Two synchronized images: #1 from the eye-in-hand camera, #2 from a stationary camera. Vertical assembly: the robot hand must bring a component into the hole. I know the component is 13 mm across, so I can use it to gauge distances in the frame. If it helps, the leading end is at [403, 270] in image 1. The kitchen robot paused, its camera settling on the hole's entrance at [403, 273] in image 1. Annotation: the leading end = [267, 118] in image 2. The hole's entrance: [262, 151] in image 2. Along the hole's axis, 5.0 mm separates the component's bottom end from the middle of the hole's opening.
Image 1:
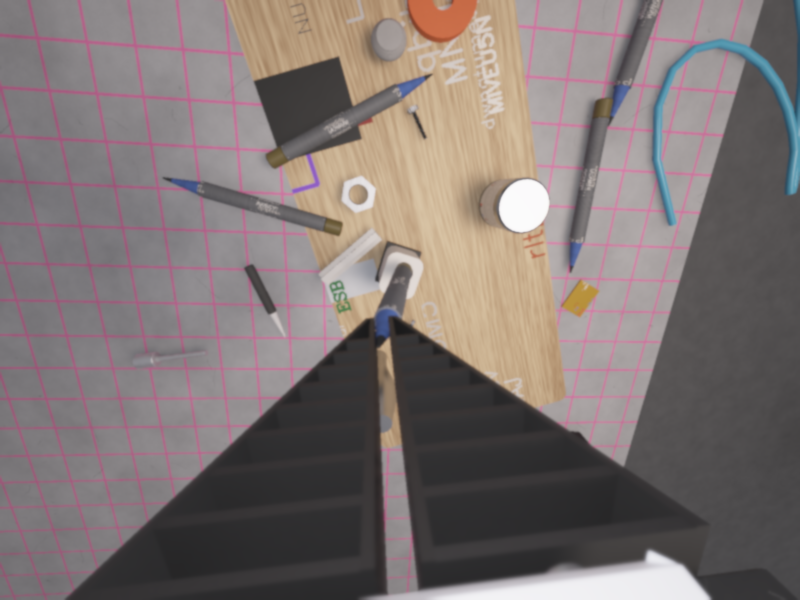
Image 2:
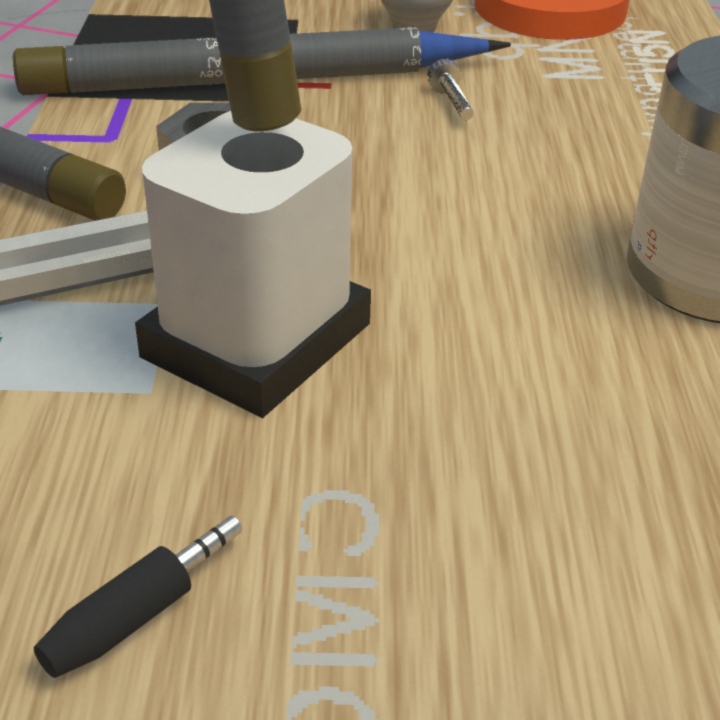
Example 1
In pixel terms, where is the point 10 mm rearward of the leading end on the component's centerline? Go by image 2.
[258, 67]
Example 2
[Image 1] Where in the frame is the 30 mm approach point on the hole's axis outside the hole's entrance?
[407, 282]
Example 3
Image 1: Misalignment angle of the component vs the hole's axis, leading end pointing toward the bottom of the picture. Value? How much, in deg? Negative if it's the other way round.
1
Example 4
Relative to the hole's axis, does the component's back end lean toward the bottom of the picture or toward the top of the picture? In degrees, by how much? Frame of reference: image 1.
1 degree up
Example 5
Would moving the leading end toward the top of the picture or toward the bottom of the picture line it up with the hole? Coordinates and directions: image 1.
Down
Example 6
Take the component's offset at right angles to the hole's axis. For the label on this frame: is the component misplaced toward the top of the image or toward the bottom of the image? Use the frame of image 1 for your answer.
Top
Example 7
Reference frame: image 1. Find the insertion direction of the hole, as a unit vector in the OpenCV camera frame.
[-0.07, -0.30, 0.95]
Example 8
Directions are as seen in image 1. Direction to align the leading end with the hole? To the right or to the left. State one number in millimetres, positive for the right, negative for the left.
0.1
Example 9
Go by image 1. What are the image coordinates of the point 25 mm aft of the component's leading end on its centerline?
[401, 276]
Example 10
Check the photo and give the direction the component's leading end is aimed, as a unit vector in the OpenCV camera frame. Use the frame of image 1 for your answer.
[0.08, -0.28, 0.96]
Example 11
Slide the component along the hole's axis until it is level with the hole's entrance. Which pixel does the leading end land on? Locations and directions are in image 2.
[268, 142]
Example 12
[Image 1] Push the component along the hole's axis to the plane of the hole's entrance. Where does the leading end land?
[403, 268]
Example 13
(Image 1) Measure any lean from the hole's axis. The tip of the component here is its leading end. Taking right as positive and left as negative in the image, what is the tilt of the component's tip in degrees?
9°
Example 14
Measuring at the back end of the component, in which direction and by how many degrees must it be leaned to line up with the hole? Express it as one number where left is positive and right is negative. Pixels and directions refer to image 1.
-9°
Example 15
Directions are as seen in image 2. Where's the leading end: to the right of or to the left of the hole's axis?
Right
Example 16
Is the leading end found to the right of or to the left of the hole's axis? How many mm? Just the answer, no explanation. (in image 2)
1.2 mm right
